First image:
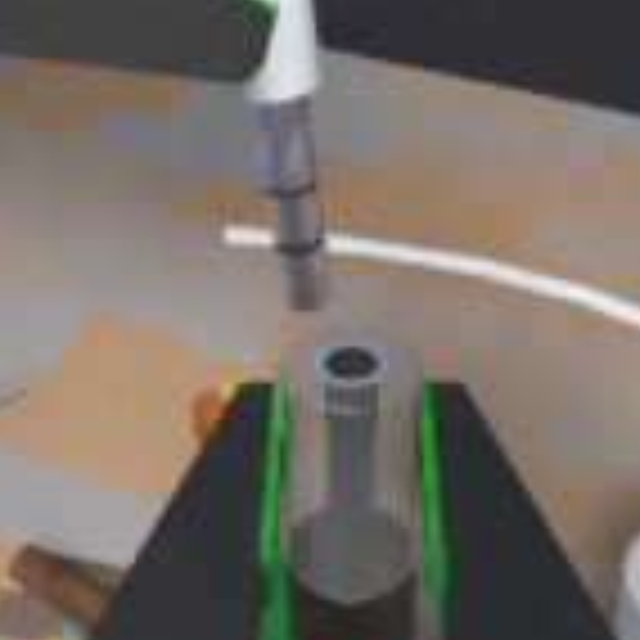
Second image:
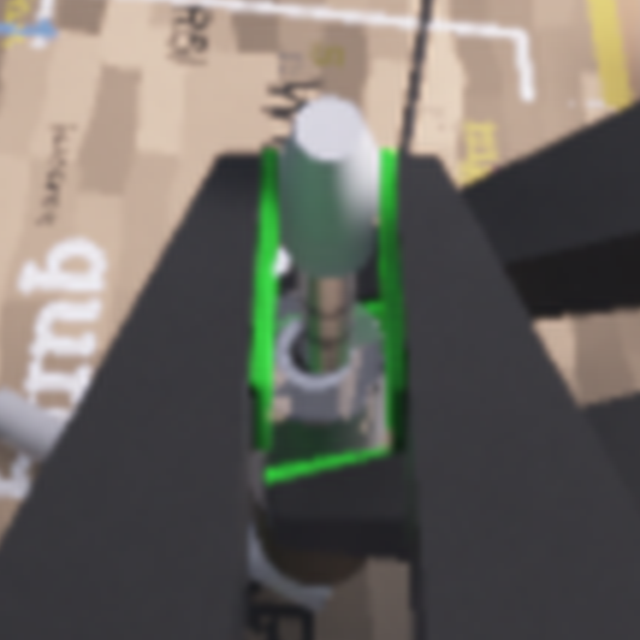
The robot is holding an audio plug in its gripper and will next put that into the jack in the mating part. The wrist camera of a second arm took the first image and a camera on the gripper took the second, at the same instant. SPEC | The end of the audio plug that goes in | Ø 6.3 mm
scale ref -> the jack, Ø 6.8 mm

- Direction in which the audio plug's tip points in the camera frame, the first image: [0.11, 0.92, 0.38]
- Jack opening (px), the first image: (351, 363)
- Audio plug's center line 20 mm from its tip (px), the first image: (288, 160)
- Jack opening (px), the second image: (315, 351)
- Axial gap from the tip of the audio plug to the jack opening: 9 mm
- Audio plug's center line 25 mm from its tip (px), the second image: (327, 254)
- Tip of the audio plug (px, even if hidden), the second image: (326, 351)
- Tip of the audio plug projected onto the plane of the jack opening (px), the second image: (326, 391)
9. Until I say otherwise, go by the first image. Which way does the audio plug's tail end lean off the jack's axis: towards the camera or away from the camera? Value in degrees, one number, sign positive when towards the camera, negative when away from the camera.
-1.1
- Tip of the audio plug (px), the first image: (308, 302)
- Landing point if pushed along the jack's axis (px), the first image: (309, 364)
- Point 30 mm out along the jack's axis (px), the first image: (351, 154)
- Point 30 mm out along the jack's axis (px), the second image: (314, 213)
